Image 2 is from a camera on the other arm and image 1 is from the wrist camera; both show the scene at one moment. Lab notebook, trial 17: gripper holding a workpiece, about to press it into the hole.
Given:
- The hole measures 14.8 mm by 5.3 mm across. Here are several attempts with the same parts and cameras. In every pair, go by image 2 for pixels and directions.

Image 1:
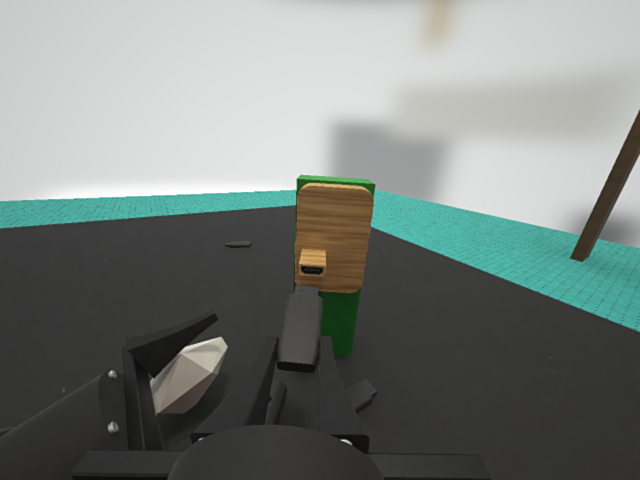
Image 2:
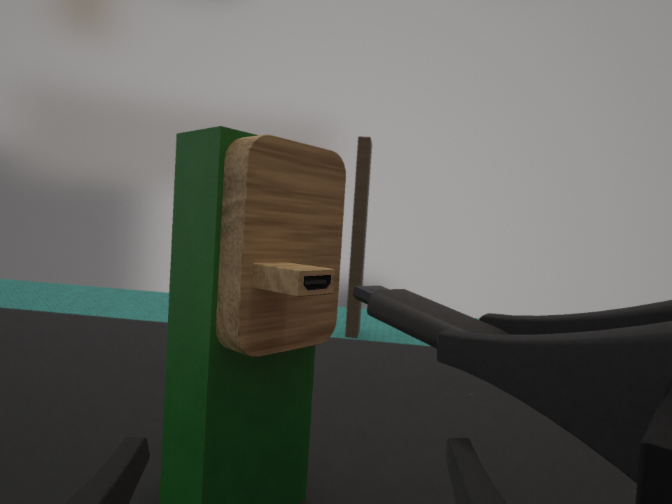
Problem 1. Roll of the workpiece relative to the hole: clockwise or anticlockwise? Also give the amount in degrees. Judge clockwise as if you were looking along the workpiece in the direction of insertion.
2° clockwise

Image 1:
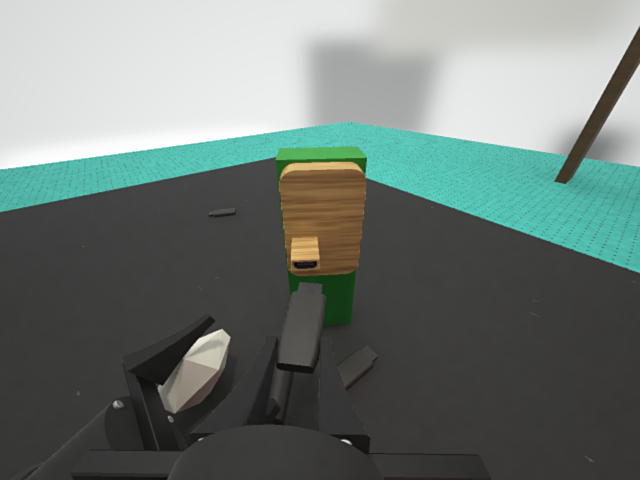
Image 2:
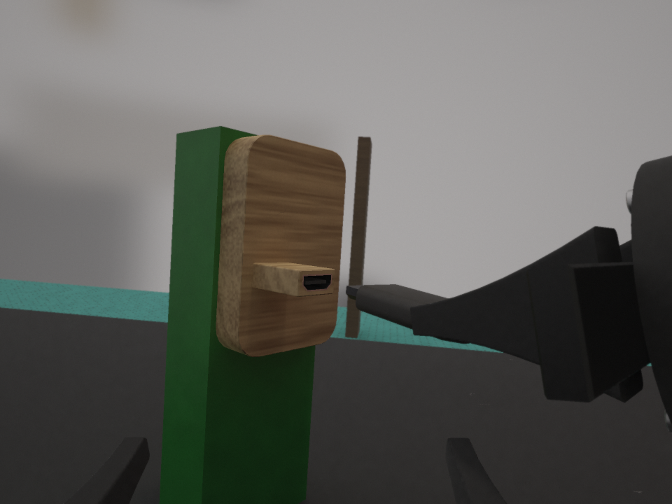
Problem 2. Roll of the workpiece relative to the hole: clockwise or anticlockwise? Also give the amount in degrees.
0°

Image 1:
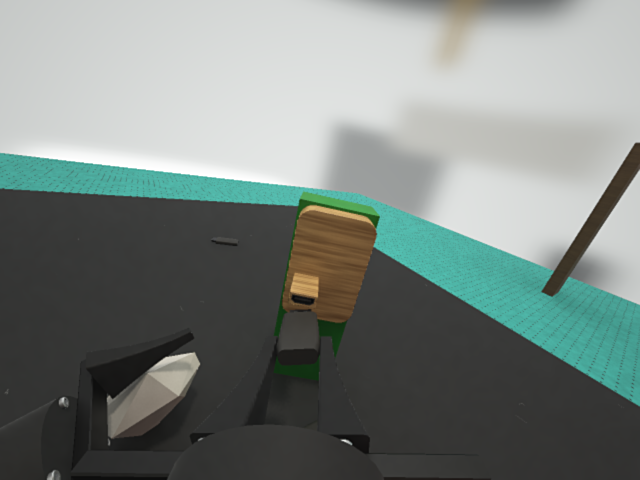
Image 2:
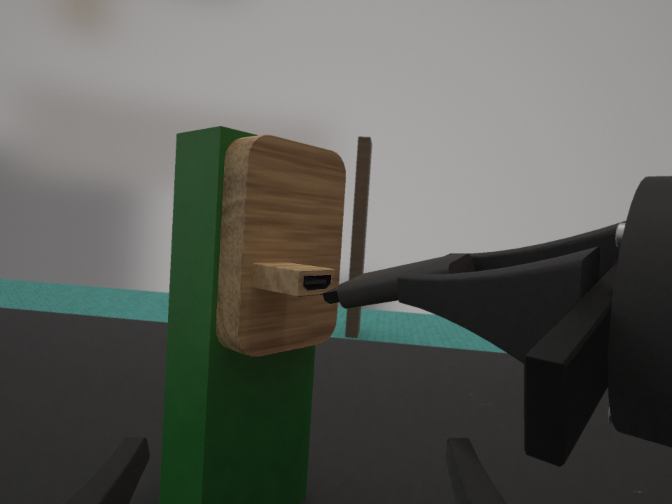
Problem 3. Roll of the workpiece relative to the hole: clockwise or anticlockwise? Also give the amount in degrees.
13° anticlockwise
